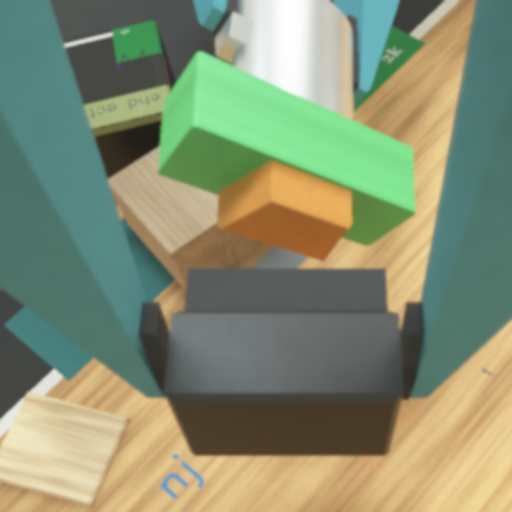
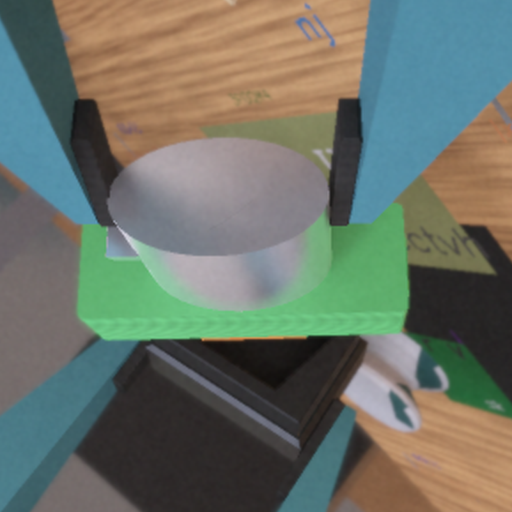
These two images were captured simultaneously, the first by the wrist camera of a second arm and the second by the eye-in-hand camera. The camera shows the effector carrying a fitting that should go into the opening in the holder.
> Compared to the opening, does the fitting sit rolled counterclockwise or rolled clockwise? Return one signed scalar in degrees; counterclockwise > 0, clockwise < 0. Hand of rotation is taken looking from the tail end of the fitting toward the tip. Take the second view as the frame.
33.5

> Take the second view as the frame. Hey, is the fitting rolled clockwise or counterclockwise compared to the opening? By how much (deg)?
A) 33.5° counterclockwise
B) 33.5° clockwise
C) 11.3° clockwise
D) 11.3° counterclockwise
A
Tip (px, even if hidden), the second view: (254, 299)
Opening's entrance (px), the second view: (256, 327)
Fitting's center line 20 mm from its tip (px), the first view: (293, 137)
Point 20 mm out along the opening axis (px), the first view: (291, 210)
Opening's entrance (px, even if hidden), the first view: (289, 302)
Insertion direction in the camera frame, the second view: [0.01, 0.45, 0.89]
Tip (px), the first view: (292, 231)
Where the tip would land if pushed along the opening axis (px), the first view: (290, 301)
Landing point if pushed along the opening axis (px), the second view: (255, 329)
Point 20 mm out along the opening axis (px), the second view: (254, 284)

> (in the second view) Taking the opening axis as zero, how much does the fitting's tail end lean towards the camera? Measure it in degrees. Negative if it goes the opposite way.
6.7

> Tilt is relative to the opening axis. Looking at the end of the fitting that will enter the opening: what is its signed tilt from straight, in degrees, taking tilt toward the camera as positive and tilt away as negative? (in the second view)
-6.7°

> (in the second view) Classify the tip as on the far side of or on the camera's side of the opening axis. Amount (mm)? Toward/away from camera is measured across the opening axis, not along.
0.5 mm to the camera's side
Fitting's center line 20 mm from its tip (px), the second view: (242, 265)

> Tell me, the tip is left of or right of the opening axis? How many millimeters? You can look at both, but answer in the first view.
0.2 mm right

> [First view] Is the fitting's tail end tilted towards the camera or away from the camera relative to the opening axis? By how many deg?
8.1° towards

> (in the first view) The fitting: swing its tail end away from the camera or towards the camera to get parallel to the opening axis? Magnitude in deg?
8.1° away
